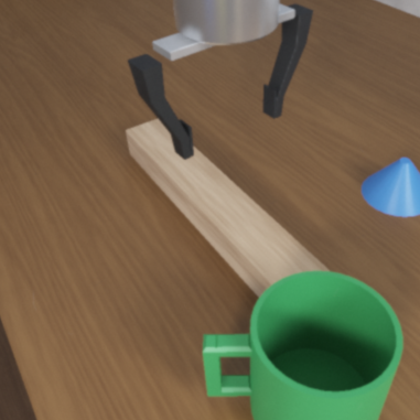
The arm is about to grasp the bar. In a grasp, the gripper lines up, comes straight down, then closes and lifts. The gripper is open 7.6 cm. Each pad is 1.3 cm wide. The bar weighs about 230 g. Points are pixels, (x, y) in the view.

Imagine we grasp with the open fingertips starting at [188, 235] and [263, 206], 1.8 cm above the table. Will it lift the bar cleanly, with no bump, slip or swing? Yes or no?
Yes
